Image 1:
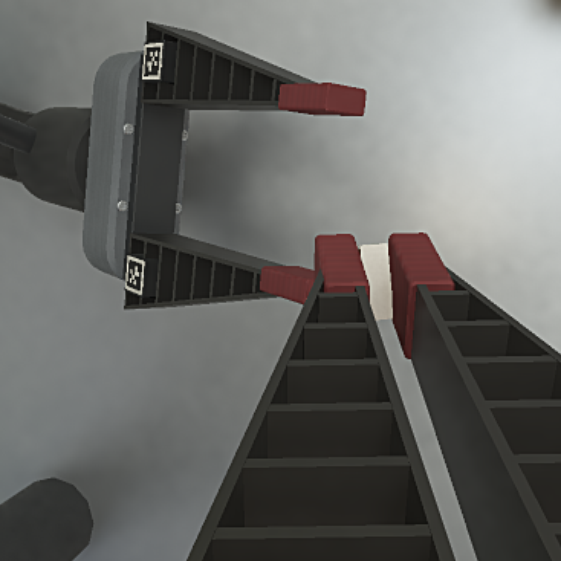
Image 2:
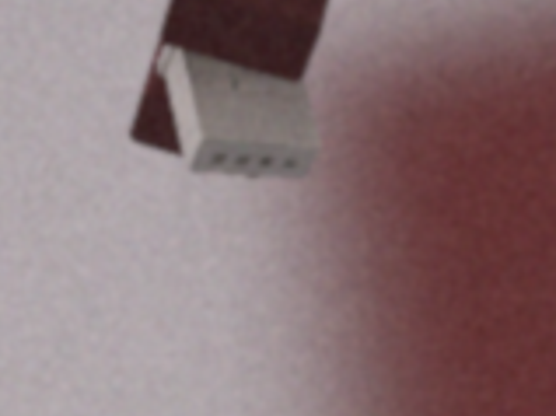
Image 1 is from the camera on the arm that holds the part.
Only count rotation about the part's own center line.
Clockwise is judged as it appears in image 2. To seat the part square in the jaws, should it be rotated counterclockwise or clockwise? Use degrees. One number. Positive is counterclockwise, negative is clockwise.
+4
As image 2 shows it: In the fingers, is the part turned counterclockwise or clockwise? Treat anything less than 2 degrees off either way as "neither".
clockwise
